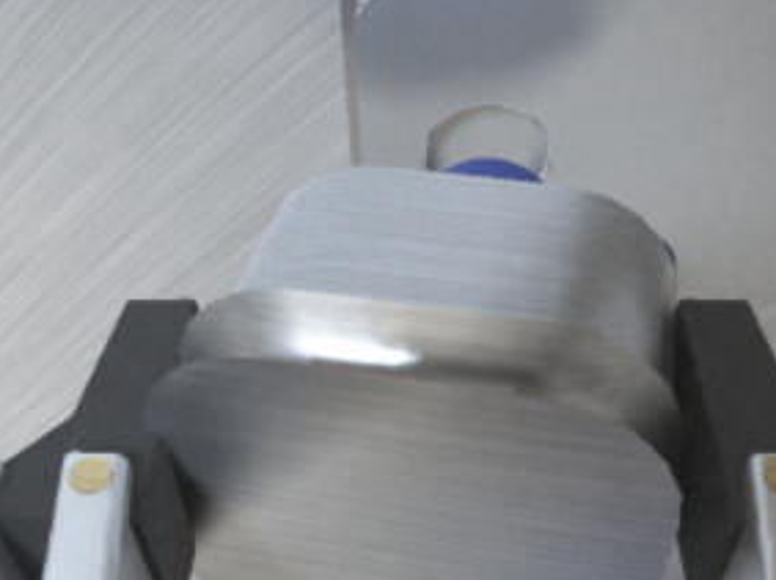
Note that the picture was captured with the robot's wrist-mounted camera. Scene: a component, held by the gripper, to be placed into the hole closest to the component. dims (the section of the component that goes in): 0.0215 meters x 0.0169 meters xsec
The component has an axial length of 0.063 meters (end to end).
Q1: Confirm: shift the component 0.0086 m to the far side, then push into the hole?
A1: No. Swing the component's tail end 11° right, pivoting on its tip. Then make that move, and guide it straight in.
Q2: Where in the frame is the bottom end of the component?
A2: [492, 214]
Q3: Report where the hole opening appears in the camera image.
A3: [487, 160]
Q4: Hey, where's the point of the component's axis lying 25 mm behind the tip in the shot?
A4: [464, 319]
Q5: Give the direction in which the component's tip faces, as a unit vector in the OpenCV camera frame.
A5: [0.19, -0.66, 0.72]
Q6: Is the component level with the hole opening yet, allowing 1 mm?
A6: No
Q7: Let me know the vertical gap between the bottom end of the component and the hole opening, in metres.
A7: 0.0303
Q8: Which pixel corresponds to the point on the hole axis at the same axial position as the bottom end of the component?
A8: [495, 259]
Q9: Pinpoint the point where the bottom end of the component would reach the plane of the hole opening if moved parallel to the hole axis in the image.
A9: [485, 119]
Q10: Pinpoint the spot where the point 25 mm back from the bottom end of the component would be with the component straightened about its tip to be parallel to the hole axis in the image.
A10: [501, 320]
